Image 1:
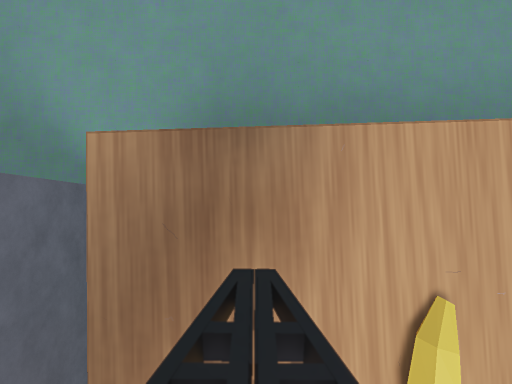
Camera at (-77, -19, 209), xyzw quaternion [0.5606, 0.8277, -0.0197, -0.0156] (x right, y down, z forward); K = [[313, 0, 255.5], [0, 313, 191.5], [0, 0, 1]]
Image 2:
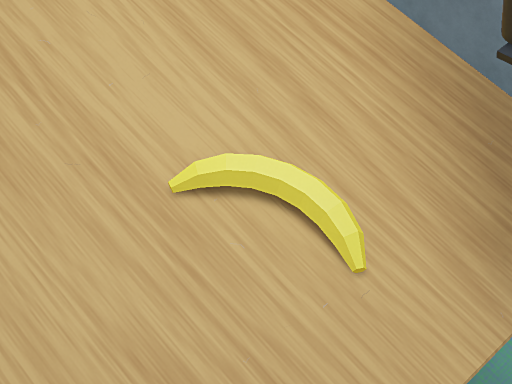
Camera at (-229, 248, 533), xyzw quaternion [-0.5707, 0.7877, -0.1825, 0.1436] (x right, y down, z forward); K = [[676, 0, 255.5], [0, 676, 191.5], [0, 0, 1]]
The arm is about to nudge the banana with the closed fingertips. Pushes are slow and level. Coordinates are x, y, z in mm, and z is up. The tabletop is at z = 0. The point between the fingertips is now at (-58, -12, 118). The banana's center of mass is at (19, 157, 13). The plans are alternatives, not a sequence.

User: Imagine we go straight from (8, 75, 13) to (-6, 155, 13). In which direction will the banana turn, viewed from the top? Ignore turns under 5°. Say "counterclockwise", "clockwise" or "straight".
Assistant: clockwise

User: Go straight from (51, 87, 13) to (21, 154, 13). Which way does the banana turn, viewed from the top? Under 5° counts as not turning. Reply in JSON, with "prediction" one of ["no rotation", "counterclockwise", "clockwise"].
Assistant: {"prediction": "no rotation"}
